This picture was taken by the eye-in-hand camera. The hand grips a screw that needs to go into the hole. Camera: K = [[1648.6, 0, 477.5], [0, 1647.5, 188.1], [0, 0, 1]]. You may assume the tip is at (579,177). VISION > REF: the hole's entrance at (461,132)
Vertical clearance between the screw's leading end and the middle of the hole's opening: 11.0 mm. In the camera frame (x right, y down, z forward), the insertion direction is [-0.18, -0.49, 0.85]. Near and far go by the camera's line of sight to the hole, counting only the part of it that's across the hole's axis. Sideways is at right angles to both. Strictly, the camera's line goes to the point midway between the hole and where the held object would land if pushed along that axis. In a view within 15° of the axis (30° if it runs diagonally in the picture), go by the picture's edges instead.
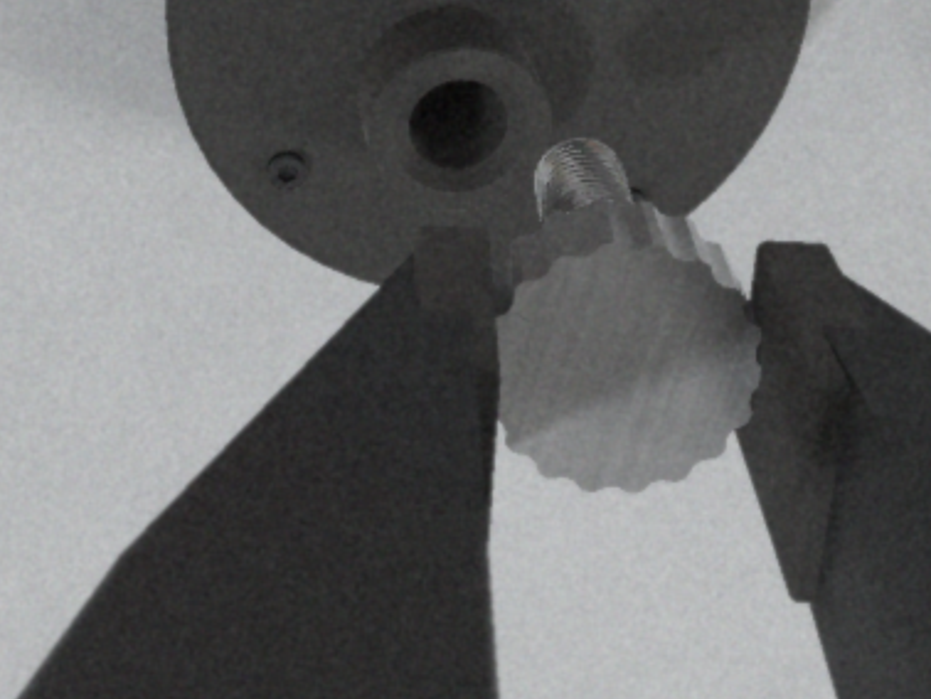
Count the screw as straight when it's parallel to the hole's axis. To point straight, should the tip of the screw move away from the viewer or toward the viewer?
toward
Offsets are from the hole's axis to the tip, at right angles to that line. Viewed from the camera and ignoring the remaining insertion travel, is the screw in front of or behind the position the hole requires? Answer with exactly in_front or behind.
behind
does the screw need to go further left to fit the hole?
yes
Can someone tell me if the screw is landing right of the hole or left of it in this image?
It's landing right of it.
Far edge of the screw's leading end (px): (594,214)
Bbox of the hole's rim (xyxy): [411, 87, 510, 177]
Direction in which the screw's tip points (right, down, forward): [-0.03, -0.38, 0.93]
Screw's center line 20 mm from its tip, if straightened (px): (627,274)
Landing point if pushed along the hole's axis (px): (556,131)
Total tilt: 12°
